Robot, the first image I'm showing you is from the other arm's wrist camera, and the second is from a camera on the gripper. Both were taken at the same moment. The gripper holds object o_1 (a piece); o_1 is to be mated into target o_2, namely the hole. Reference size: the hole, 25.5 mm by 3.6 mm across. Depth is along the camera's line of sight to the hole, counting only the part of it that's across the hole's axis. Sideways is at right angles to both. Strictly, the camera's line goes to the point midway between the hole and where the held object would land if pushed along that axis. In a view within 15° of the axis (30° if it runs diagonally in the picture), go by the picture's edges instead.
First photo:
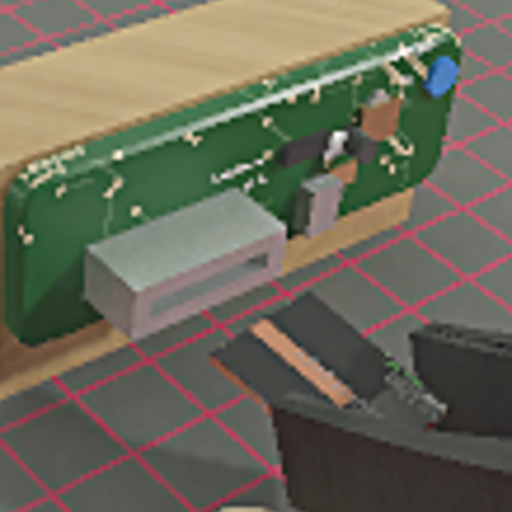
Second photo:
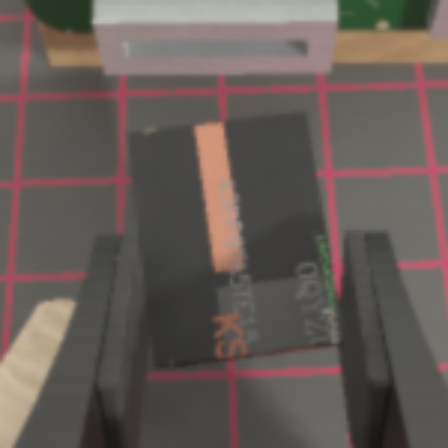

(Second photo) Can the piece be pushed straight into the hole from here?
Not yet. Swing the piece's tail end 8 degrees left and 8 degrees to the near side, pivoting on its leading end. Then push it straight in.
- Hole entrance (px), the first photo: x=211, y=283
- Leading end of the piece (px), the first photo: x=258, y=324
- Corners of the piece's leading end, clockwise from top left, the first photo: x=209, y=352, x=308, y=289, x=305, y=298, x=207, y=360
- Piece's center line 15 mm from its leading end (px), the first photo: x=325, y=380
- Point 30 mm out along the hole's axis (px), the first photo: x=329, y=385
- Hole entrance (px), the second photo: x=216, y=49
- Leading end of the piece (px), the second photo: x=216, y=124
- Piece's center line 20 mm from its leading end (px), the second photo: x=236, y=265
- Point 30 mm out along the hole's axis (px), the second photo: x=216, y=241
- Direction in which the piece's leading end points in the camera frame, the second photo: [-0.14, -0.96, 0.23]
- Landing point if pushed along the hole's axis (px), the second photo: x=216, y=48
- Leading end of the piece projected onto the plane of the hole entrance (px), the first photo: x=211, y=283
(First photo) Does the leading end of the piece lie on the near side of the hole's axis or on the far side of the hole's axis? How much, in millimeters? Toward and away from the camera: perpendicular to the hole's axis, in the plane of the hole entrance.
0.0 mm
